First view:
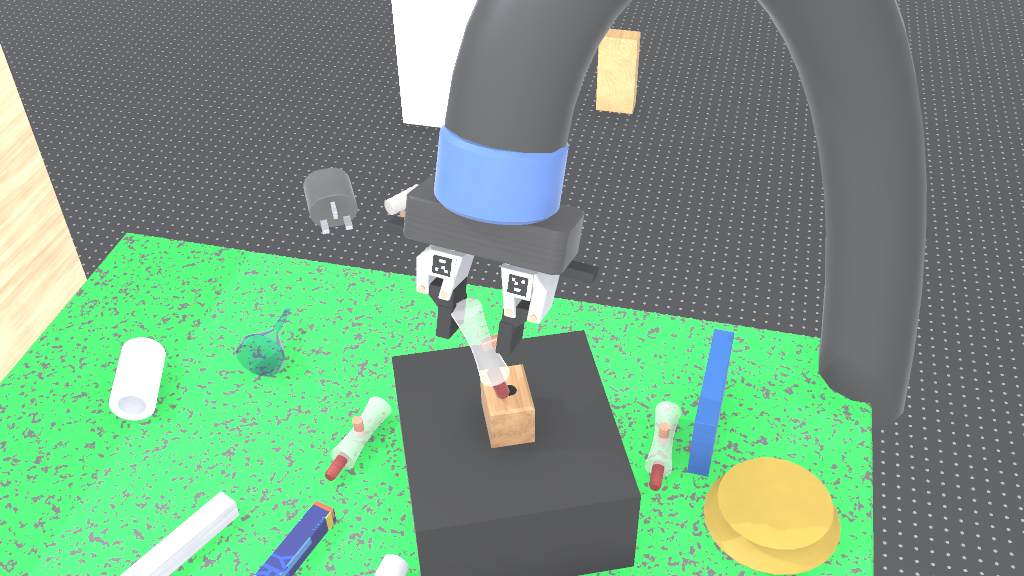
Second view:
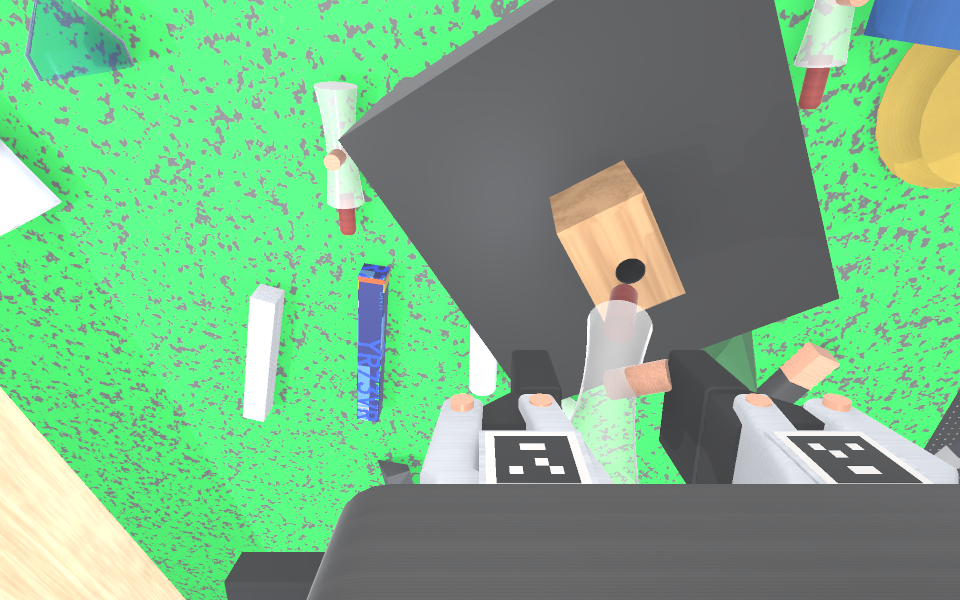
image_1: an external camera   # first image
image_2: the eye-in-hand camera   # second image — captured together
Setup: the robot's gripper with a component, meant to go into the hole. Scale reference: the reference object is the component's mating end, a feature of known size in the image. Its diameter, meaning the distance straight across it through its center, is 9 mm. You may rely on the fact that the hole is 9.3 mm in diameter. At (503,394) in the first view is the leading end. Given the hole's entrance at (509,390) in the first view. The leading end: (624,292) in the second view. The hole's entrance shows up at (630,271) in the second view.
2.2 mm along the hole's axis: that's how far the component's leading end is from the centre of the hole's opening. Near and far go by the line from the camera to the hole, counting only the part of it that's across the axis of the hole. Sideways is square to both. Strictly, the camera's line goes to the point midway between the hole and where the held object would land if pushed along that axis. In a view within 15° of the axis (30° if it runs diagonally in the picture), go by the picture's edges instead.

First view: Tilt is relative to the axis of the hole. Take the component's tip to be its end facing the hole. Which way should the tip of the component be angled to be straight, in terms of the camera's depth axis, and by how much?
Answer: Away from the camera, 3°
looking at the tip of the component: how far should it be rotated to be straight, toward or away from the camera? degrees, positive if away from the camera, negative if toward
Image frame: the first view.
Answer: +3°
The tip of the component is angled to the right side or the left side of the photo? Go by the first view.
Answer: It is angled to the right side.
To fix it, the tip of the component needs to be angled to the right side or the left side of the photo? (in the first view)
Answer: It needs to be angled to the left side.
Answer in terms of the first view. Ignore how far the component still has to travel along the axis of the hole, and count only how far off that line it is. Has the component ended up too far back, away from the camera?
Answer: No
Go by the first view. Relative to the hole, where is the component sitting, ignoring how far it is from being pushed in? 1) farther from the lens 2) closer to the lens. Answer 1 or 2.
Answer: 2
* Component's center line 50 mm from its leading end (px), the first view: (479,340)
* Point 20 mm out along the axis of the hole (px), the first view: (508,368)
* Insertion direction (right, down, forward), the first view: [0.02, 0.76, 0.66]
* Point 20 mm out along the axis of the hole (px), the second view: (644,304)
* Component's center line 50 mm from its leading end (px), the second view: (607,399)
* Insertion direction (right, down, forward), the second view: [0.04, -0.55, 0.83]
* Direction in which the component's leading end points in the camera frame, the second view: [0.32, -0.57, 0.76]
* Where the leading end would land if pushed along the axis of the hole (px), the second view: (623,288)
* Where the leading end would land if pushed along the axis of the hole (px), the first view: (503,397)
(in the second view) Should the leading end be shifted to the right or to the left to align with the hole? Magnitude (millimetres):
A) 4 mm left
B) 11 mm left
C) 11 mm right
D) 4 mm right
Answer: D
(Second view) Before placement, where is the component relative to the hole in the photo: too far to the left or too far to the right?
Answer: It's too far to the left.
